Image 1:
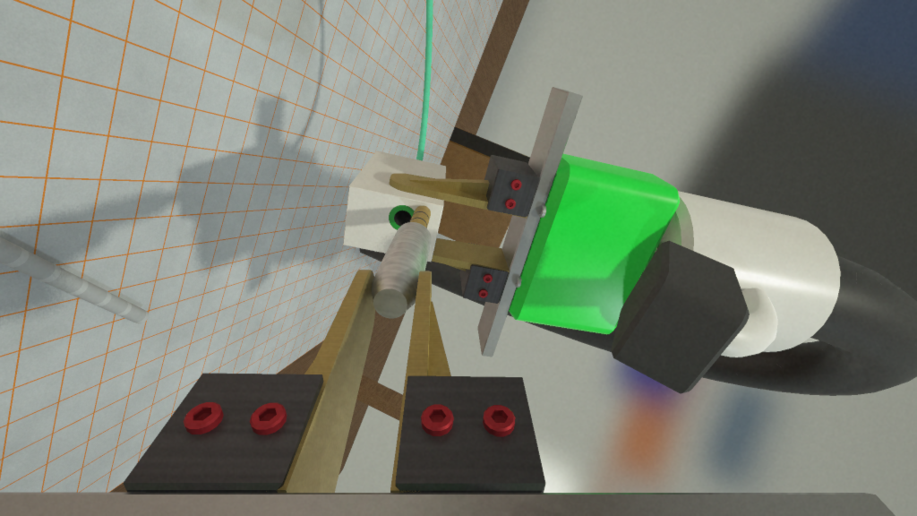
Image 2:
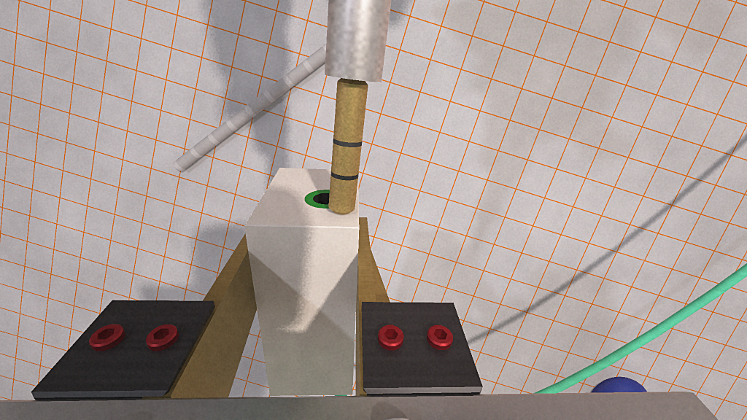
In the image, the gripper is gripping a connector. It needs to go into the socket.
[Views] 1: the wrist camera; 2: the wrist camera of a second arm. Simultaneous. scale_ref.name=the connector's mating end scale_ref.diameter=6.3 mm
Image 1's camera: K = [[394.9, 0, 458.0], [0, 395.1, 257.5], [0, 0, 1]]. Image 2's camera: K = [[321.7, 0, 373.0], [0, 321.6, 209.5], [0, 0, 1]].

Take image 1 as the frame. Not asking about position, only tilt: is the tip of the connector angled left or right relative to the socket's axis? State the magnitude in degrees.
Right, 2.9 degrees
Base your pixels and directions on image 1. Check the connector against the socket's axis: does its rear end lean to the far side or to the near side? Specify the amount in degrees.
Near side, 3.8 degrees
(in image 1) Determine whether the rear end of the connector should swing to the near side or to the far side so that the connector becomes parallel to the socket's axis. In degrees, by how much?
Far side, 3.8 degrees
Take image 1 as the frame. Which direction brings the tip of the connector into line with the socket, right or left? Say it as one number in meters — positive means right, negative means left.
-0.007
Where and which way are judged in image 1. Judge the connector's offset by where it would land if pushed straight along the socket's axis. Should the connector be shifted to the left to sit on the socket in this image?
Yes
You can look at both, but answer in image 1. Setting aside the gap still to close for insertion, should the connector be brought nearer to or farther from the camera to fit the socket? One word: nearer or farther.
farther
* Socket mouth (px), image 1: x=402, y=218
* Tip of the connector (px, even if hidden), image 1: x=422, y=212
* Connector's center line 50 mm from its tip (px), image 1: x=404, y=265
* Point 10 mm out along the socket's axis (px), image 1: x=399, y=228
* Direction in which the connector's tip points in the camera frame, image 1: [0.02, -0.39, 0.92]
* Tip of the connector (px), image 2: x=341, y=210
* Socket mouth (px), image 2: x=326, y=198
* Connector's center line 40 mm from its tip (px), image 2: x=358, y=22
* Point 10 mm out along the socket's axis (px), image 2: x=325, y=162
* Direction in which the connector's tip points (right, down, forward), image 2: [-0.12, 0.90, 0.41]
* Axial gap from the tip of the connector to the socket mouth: 0.000 m
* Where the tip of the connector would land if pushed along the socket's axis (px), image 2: x=341, y=211
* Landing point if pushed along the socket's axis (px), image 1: x=423, y=212
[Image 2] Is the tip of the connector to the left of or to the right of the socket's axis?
Right
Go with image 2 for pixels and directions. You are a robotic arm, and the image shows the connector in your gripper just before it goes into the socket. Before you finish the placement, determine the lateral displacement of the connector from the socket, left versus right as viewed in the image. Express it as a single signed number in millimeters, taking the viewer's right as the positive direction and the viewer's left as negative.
+4 mm
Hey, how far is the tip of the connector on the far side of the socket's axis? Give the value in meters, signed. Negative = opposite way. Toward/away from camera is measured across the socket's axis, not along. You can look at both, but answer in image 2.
-0.007
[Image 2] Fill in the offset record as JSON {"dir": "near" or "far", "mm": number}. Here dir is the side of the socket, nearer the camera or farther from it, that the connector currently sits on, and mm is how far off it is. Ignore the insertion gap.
{"dir": "near", "mm": 7}
